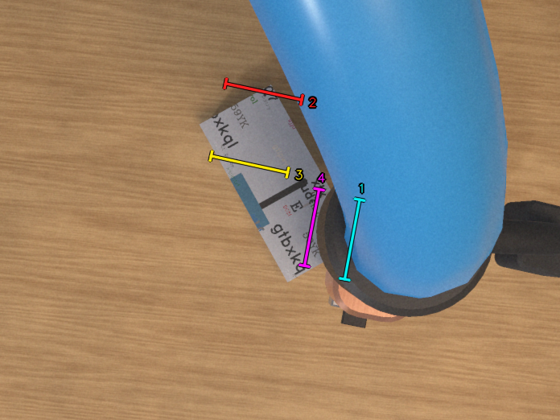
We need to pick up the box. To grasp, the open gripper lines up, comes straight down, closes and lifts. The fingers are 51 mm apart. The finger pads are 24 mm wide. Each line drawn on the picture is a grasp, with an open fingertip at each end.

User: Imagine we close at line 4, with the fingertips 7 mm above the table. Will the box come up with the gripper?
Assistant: No.
